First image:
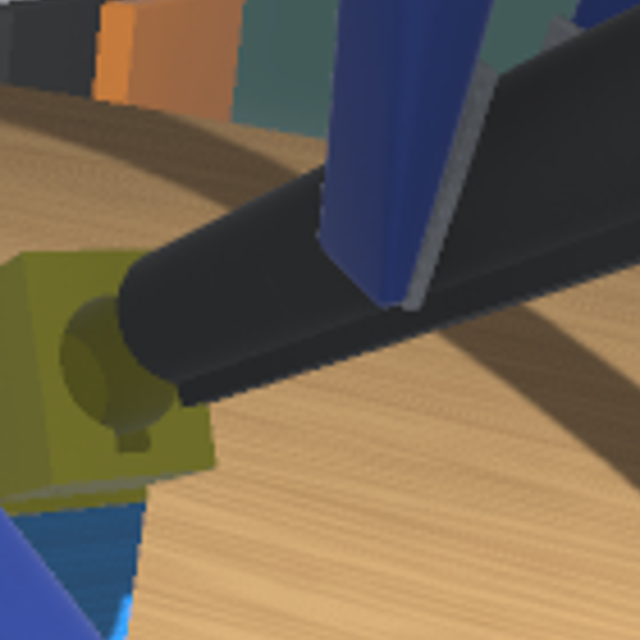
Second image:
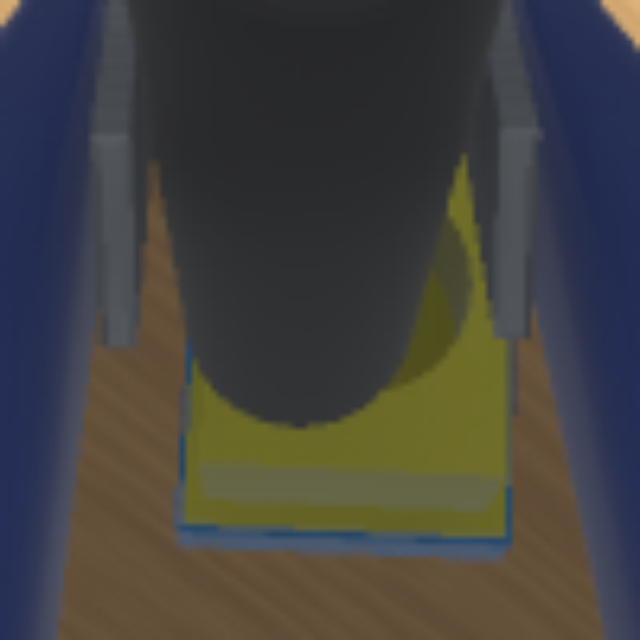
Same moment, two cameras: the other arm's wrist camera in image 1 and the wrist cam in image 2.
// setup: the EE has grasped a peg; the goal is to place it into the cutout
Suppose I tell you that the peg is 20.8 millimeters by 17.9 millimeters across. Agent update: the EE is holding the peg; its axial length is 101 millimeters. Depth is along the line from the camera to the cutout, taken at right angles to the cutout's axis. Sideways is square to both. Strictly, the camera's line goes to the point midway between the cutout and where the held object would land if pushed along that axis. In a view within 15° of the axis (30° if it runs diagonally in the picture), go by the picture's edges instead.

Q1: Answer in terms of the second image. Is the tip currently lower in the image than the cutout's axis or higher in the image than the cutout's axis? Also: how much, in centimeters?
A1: lower, 0.4 cm
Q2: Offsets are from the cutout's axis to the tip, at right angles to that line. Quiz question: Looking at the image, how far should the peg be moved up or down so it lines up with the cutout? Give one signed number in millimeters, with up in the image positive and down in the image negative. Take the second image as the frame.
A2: +4 mm
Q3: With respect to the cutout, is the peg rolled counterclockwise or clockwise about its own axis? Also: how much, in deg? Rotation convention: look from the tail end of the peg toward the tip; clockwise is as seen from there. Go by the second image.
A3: counterclockwise, 4 deg
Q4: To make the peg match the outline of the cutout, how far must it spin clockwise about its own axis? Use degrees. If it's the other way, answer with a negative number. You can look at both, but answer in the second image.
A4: 4
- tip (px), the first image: (176,316)
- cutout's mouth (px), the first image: (122,361)
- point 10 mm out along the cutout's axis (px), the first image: (159,347)
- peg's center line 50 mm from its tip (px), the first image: (413,215)
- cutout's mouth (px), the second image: (360,281)
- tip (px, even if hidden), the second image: (299,313)
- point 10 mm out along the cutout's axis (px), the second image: (364,254)
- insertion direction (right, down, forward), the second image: [-0.04, 0.34, 0.94]
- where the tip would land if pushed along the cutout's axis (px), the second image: (298,331)
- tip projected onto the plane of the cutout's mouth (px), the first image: (149,327)
